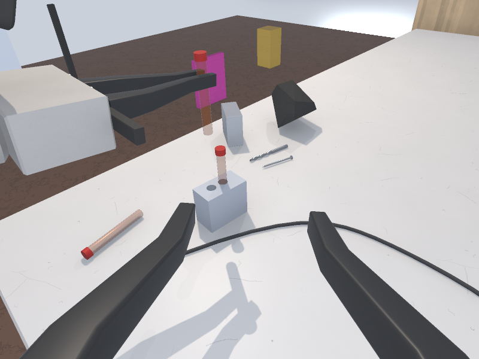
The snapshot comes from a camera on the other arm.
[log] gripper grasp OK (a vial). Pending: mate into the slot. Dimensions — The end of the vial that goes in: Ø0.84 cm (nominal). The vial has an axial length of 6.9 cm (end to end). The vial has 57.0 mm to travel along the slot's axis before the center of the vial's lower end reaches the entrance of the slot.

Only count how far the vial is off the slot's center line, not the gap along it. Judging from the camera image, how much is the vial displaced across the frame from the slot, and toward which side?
2 mm toward the right

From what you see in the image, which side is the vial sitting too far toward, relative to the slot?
The right

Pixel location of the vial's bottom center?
x=208, y=133

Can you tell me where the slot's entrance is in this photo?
x=211, y=187

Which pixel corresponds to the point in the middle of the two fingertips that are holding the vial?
x=208, y=77

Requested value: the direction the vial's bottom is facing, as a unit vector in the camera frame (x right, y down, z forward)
[0.04, 0.81, 0.58]

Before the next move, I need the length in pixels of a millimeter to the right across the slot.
1.0
